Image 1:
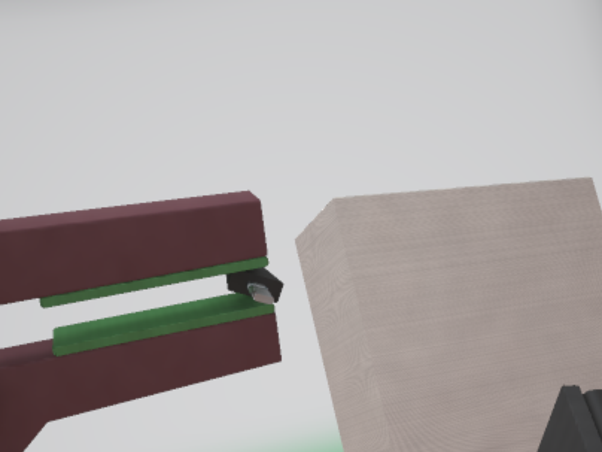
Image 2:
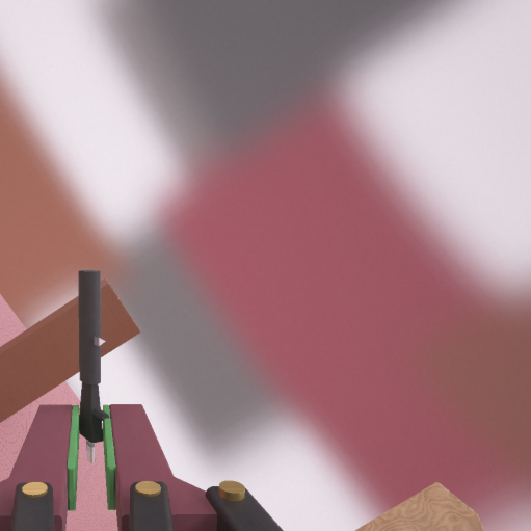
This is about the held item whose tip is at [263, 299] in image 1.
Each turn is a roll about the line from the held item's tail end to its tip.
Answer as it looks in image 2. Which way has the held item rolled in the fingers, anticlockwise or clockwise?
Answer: anticlockwise
